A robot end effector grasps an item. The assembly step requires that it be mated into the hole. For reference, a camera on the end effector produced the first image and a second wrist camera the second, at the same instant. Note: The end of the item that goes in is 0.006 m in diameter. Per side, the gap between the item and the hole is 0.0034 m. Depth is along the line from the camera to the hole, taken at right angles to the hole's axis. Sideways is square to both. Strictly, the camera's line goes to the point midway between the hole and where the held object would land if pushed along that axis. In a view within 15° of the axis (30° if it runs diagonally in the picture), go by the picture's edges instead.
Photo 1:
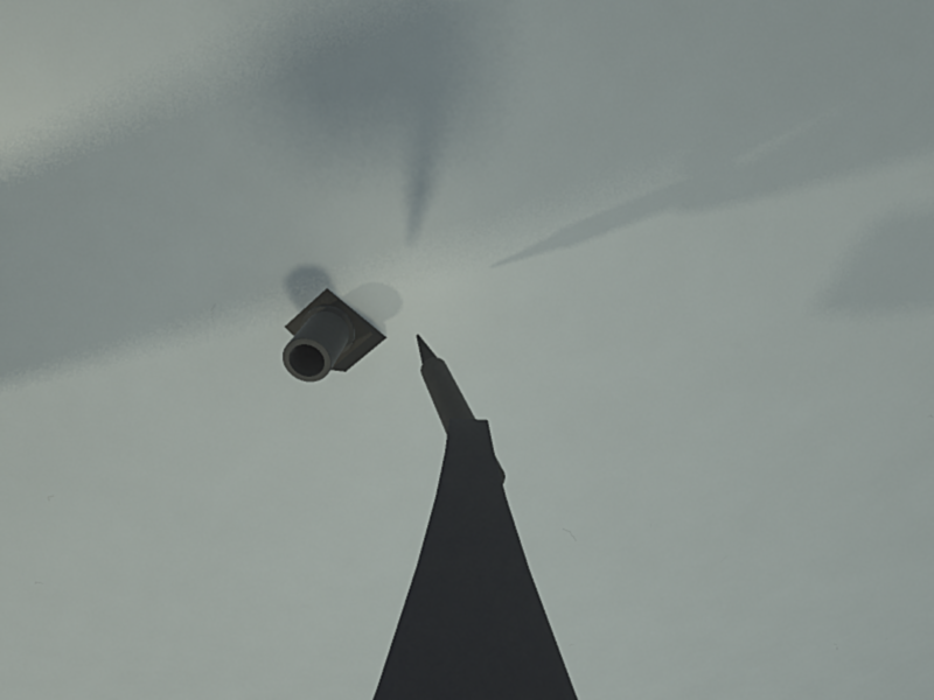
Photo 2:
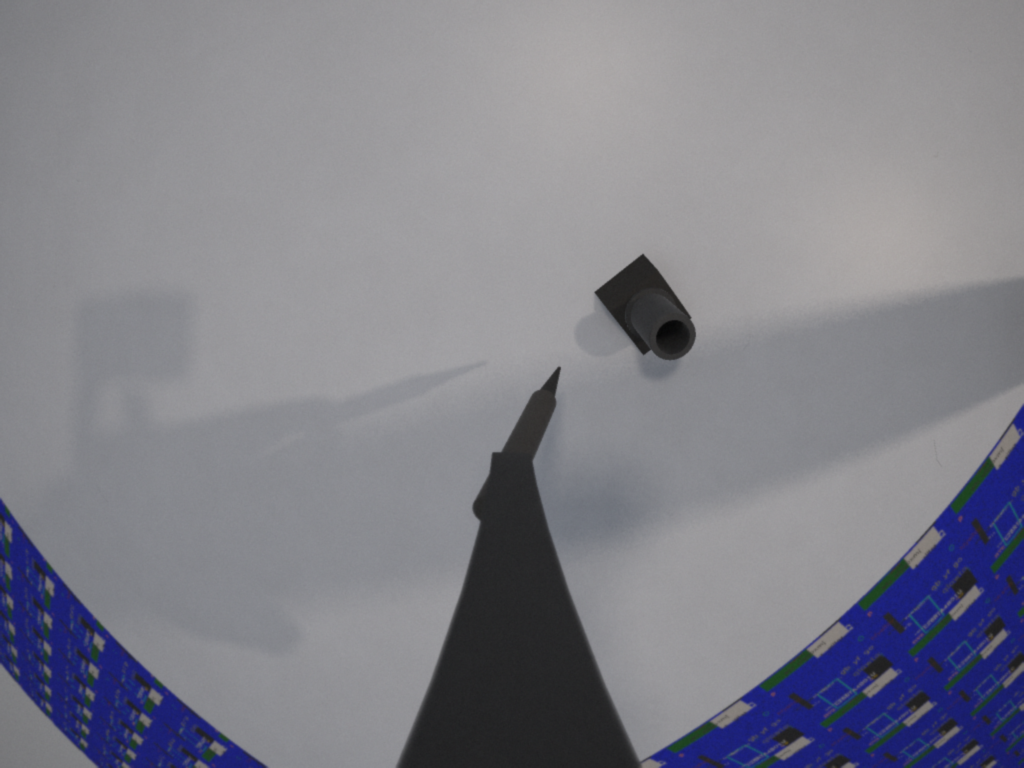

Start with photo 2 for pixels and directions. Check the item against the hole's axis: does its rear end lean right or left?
Left
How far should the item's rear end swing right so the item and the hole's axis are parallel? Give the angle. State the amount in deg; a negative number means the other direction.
14
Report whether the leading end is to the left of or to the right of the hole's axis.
Left
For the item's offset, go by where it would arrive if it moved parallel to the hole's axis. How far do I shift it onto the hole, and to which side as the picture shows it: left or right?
40 mm to the right
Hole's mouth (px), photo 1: (306, 360)
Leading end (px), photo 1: (417, 335)
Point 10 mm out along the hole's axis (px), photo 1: (297, 373)
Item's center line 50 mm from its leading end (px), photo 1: (452, 407)
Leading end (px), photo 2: (559, 367)
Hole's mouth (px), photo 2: (673, 337)
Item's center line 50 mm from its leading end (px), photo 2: (524, 440)
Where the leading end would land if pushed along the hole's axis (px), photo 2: (558, 366)
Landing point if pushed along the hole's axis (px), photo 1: (418, 333)
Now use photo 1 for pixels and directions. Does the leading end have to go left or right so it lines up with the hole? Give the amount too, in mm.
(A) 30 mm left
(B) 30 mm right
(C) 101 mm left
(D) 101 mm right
A
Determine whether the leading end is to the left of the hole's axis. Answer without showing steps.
No
